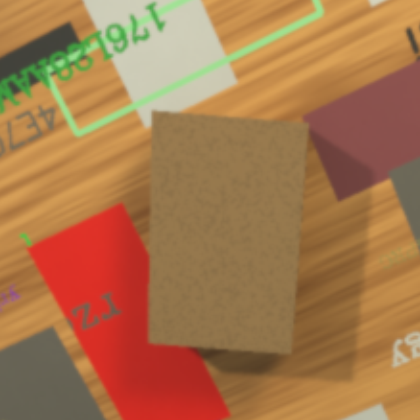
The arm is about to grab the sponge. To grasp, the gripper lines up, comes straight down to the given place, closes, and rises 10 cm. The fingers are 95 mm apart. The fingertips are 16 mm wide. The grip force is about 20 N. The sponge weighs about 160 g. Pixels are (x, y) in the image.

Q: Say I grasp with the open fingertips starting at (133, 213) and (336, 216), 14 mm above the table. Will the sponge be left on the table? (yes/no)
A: no
